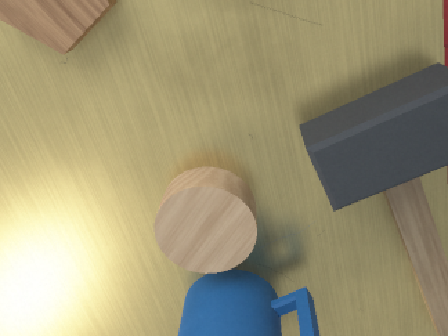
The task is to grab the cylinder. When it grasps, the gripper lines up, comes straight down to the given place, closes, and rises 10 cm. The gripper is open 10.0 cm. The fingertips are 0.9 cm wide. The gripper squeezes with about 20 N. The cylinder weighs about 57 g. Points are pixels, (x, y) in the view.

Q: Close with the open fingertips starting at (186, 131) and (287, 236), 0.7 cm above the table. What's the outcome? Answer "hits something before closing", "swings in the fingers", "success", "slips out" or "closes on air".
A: slips out
